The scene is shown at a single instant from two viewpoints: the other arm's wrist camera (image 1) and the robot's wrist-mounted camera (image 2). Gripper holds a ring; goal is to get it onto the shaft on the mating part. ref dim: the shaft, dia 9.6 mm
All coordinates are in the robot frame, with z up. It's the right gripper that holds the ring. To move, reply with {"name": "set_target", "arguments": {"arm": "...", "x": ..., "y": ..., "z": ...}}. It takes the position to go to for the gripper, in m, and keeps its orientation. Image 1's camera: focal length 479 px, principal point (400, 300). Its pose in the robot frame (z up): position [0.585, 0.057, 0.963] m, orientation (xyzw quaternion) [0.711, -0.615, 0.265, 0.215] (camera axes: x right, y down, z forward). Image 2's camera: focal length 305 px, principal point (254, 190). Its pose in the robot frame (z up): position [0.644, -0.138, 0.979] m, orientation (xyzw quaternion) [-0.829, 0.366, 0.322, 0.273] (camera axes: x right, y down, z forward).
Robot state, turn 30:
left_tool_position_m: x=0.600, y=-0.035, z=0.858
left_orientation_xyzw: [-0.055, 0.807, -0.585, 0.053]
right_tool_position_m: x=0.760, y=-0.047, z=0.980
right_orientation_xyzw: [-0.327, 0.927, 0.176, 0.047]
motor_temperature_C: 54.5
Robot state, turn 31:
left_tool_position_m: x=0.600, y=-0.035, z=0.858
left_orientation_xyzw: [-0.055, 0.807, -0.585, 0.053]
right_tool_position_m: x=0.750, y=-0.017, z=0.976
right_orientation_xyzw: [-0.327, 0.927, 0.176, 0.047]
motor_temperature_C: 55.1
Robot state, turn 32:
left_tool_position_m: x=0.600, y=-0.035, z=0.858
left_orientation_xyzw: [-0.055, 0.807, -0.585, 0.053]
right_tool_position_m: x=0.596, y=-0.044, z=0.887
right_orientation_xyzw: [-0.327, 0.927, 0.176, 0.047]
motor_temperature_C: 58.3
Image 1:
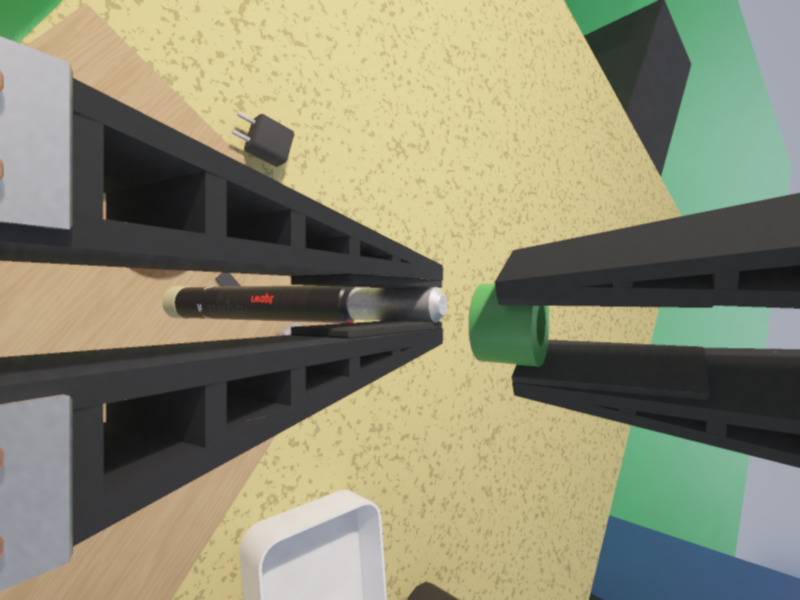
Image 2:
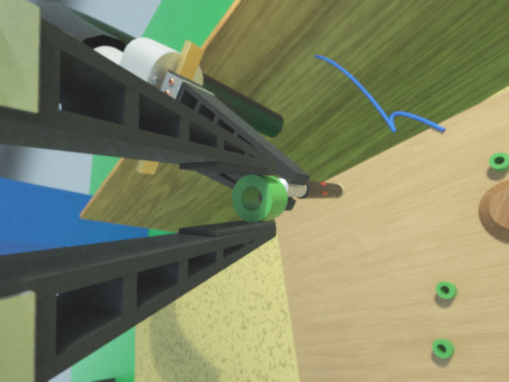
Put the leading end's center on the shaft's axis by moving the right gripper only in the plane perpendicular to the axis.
{"name": "set_target", "arguments": {"arm": "right", "x": 0.600, "y": -0.041, "z": 0.888}}
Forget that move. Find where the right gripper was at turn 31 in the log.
x=0.750, y=-0.017, z=0.976
